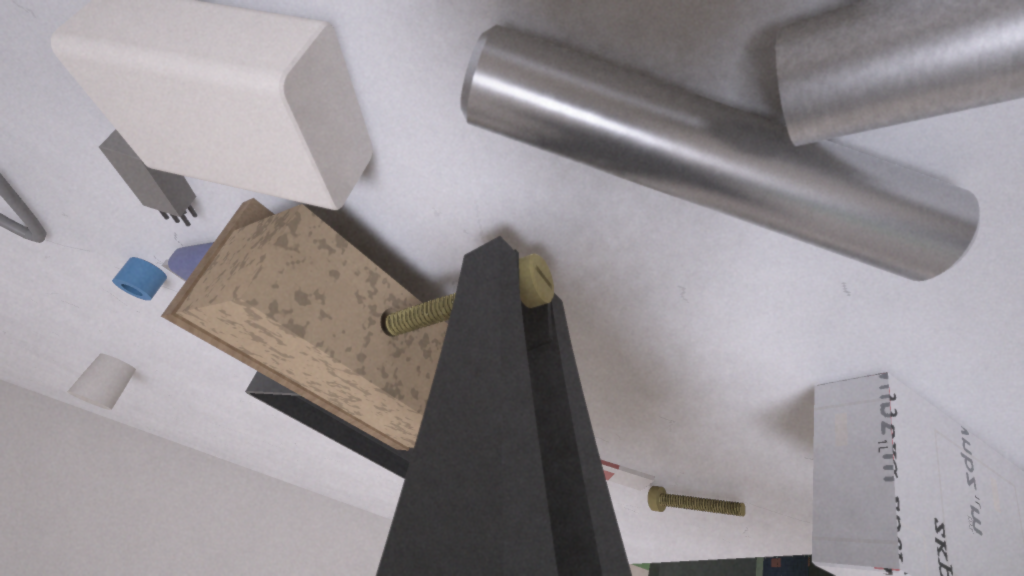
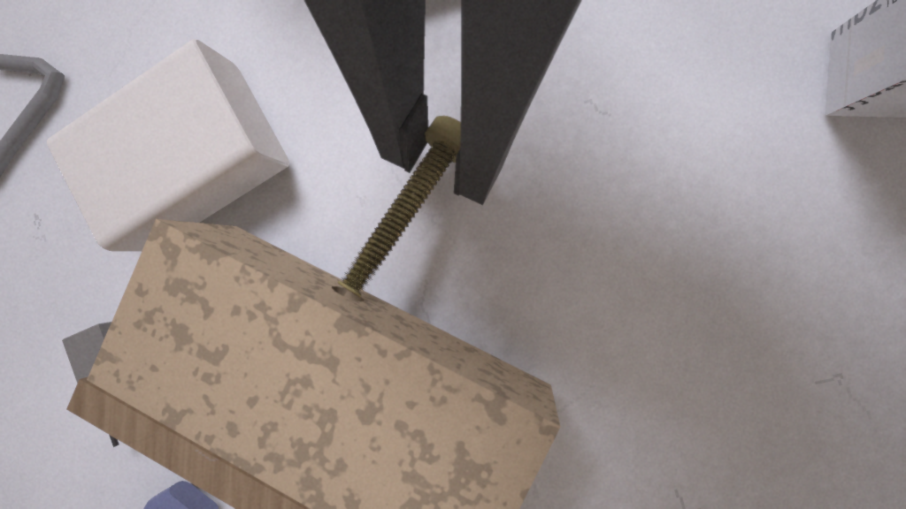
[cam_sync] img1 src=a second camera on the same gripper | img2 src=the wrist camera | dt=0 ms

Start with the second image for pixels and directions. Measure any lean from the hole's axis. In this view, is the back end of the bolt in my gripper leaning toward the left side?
No
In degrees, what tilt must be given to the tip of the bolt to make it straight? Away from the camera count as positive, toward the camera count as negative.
+13.5°
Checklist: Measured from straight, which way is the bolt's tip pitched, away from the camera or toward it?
The tip is pitched 13.5° toward the camera.
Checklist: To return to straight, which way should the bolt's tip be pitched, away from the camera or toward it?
The tip should be pitched 13.5° away from the camera.
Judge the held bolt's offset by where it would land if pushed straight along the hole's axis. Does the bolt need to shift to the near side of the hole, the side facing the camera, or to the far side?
far
